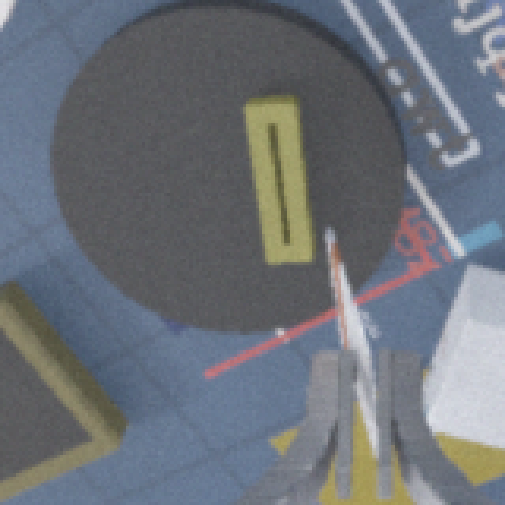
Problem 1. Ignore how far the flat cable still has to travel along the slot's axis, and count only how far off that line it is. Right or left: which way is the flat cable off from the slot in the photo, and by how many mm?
Right, 14.7 mm
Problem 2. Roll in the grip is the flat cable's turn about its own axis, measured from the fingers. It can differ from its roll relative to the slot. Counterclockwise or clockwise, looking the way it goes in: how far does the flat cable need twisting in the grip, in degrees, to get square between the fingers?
clockwise, 4 degrees
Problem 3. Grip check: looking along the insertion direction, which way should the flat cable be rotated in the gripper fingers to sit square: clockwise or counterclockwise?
Clockwise
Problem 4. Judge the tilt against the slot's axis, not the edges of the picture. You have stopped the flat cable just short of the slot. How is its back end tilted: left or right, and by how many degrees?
Right, 17°
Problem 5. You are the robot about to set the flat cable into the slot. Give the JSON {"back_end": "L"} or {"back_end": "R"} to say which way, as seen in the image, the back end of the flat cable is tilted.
{"back_end": "R"}
